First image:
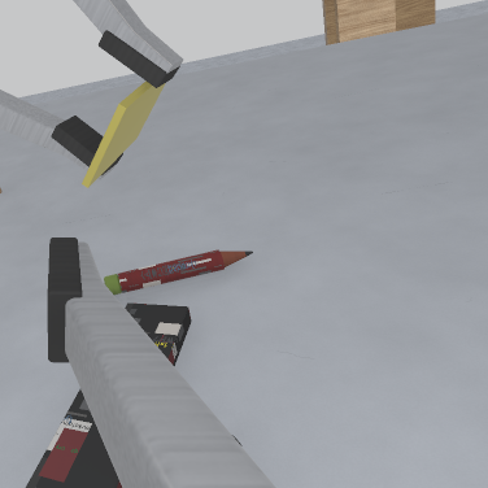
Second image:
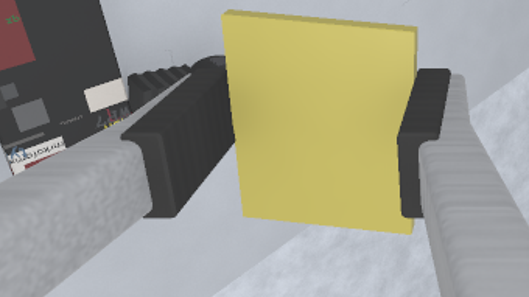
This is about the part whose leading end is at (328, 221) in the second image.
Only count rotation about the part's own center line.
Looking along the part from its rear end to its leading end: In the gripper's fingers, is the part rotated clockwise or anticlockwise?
clockwise

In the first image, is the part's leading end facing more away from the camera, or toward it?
toward

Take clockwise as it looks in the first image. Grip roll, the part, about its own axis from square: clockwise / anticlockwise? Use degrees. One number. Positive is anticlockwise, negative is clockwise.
4

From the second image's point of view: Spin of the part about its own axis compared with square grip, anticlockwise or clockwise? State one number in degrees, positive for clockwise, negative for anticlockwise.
4

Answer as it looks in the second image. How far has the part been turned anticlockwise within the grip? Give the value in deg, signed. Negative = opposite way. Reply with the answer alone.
-4
